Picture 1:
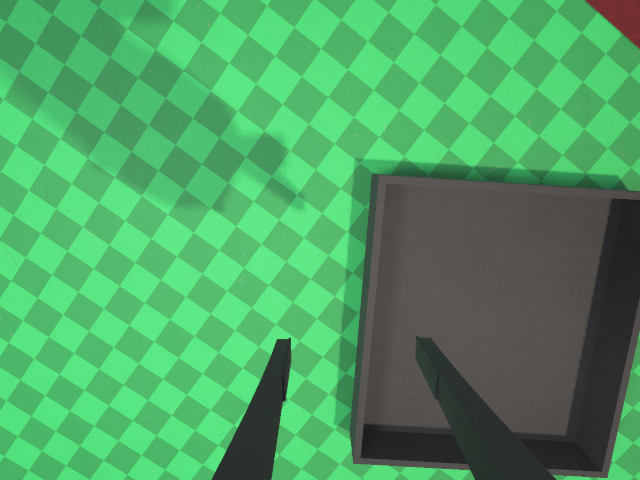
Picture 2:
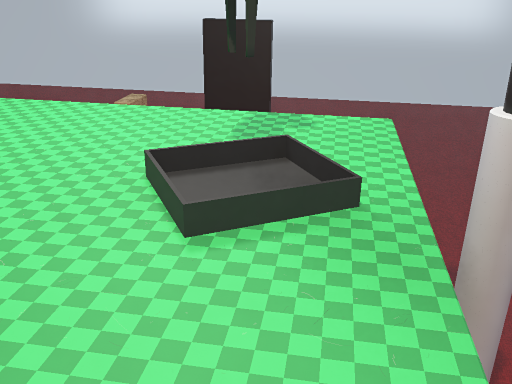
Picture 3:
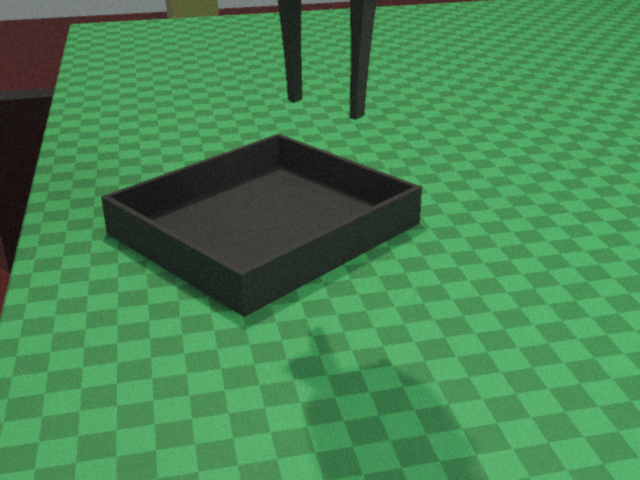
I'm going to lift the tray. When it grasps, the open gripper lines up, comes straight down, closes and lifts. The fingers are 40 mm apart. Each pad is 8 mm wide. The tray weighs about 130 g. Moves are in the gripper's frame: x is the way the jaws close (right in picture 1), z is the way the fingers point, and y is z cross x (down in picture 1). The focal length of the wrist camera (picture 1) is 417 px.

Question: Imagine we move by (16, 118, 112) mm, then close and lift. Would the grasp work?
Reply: No

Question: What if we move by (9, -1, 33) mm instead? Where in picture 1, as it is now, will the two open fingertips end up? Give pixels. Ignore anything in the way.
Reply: (319, 309) and (419, 307)

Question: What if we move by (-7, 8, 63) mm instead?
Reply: (285, 305) and (370, 304)

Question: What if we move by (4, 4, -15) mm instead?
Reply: (301, 384) and (440, 383)

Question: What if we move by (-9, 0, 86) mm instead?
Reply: (284, 276) and (361, 275)

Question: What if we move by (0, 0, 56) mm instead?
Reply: (299, 293) and (387, 292)

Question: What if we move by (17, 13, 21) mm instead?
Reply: (340, 354) and (446, 353)

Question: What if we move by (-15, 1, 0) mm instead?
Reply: (244, 352) and (368, 350)
